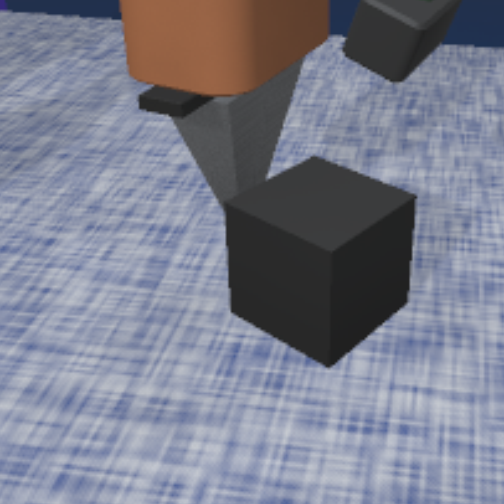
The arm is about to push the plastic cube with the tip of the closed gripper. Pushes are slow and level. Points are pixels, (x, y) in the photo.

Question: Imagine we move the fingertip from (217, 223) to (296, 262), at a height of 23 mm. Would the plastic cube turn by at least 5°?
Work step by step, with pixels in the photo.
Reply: In the photo, it goes mostly right.
The center of mass is at (321, 255).
The push's line passes below the center of mass.
Pushing right, below the center of mass, turns it counterclockwise.
Answer: Yes
